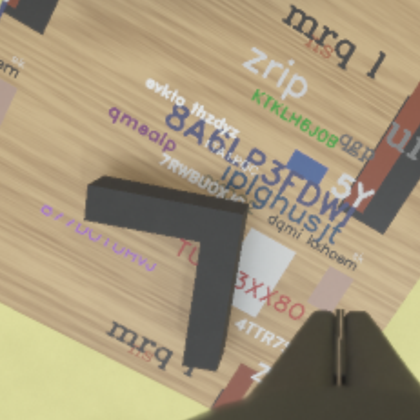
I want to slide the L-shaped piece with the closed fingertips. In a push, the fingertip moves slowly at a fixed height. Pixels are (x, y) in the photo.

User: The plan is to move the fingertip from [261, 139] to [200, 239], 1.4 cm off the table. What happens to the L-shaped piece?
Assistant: It slides along with almost no turn.
